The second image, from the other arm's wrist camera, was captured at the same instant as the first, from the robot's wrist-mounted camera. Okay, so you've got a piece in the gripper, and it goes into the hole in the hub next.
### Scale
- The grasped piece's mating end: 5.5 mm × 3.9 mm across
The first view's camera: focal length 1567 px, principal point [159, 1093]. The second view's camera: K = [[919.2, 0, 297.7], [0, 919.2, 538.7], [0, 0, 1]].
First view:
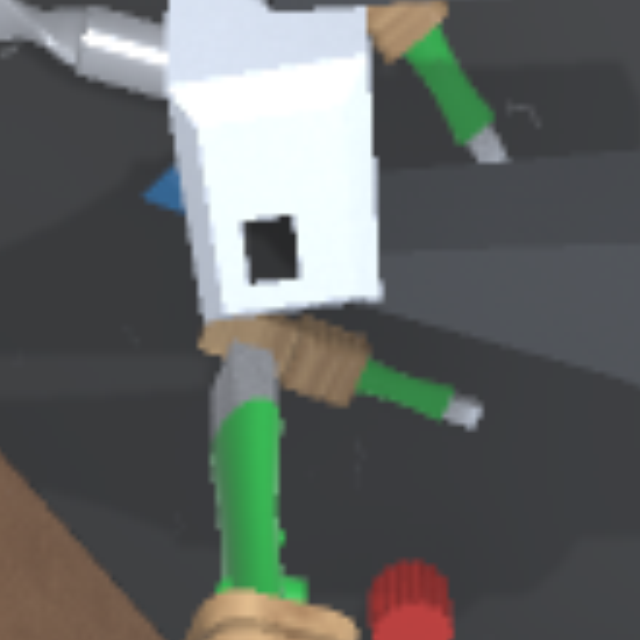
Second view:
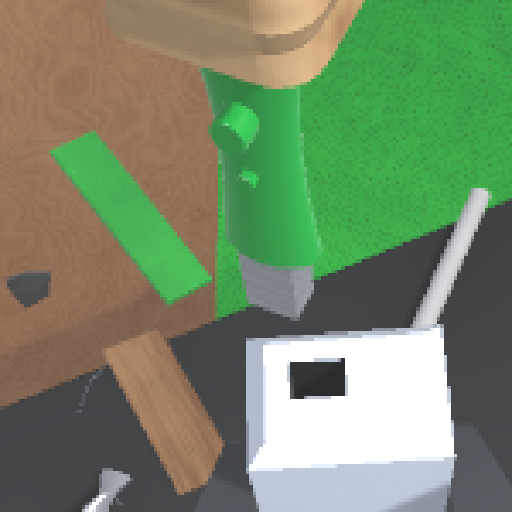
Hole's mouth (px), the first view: [270, 250]
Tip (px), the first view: [242, 370]
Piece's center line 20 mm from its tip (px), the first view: [249, 536]
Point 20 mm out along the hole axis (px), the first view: [273, 409]
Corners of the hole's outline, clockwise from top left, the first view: [240, 221], [293, 214], [299, 277], [249, 284]
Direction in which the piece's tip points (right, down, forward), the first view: [0.00, -0.89, 0.45]
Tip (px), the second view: [280, 297]
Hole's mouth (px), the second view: [317, 379]
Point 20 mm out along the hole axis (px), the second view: [304, 265]
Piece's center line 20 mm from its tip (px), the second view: [260, 152]
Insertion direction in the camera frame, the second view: [0.08, 0.35, 0.93]
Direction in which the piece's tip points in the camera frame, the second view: [0.06, 0.33, 0.94]
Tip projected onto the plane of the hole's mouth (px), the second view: [290, 357]
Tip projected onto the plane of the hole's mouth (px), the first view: [241, 283]
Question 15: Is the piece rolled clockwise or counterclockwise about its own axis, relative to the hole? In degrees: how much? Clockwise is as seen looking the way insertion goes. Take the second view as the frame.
28° clockwise
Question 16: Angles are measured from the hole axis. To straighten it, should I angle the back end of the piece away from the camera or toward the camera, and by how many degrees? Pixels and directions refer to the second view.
Away from the camera, 2 degrees
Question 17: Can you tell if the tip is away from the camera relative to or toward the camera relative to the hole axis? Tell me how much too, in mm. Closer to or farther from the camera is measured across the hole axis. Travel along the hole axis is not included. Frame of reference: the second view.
3 mm away
